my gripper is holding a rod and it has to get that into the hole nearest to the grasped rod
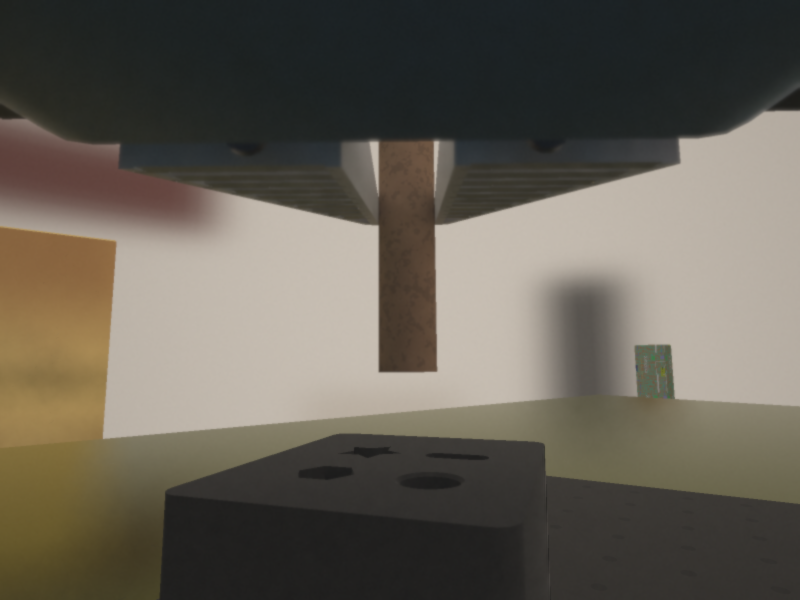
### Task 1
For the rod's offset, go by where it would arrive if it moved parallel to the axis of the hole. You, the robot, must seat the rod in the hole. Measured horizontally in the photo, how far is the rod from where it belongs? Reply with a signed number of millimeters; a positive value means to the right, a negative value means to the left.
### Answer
-5 mm
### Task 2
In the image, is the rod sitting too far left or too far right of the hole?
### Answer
Left
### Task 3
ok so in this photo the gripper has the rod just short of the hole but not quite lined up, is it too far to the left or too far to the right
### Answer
too far to the left
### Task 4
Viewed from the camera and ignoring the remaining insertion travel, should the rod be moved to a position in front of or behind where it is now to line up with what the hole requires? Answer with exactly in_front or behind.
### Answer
behind
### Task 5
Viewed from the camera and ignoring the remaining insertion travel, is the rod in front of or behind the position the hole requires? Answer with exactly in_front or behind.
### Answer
in_front
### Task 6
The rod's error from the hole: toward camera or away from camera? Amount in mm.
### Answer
Toward camera, 3 mm.
